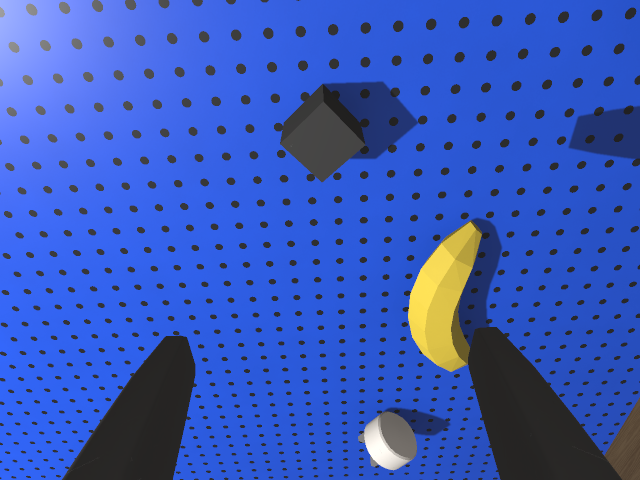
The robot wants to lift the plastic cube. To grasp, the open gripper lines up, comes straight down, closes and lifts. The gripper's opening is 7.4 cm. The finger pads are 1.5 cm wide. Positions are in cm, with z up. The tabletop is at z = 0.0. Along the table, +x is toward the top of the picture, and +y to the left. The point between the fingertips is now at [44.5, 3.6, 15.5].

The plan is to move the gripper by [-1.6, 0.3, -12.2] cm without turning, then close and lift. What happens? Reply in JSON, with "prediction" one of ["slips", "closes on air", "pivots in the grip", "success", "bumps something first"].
{"prediction": "closes on air"}

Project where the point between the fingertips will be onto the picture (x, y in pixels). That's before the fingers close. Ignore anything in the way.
[319, 184]

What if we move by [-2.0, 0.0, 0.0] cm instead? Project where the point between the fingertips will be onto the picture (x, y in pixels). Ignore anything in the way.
[329, 394]

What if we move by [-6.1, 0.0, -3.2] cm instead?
[326, 387]
